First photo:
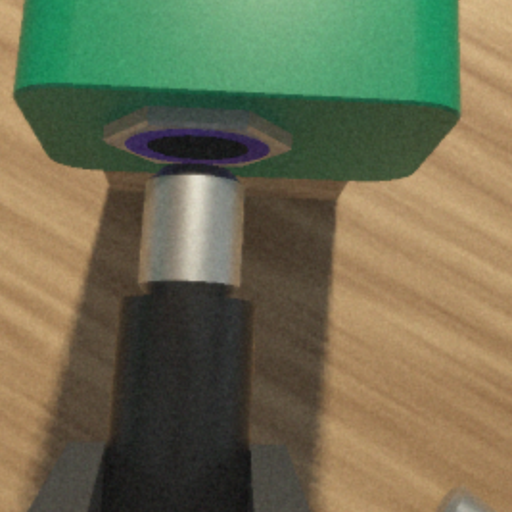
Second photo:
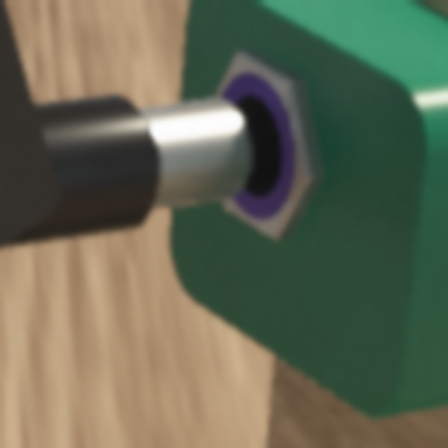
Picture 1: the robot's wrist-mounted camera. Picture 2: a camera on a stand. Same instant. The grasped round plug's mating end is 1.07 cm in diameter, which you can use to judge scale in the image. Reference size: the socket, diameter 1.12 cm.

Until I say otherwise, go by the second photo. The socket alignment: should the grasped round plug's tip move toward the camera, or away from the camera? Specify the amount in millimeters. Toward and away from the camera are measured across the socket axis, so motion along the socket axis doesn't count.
0.1 mm away
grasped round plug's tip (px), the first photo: (196, 171)
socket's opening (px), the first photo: (198, 147)
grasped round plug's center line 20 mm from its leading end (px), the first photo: (184, 361)
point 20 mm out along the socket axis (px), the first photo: (186, 335)
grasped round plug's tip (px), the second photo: (234, 147)
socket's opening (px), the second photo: (254, 146)
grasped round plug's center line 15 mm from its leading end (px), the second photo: (114, 163)
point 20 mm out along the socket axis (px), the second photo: (95, 167)
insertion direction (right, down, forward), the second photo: [0.83, -0.20, 0.52]
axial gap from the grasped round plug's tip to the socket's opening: 2.7 mm
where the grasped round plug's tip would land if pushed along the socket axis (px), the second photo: (255, 144)
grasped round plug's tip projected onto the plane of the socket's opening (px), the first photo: (197, 147)
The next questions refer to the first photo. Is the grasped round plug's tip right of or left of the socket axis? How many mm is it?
0.0 mm
